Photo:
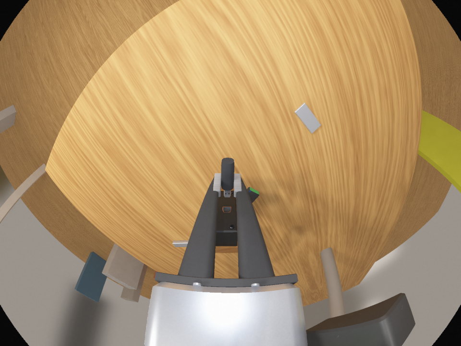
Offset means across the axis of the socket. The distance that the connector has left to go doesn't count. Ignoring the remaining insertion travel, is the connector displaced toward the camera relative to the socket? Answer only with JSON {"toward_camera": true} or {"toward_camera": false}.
{"toward_camera": false}
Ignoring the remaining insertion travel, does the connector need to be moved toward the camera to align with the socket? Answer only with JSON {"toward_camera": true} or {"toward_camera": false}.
{"toward_camera": true}
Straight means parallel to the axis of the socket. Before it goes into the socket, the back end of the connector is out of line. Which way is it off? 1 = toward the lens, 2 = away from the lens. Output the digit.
1
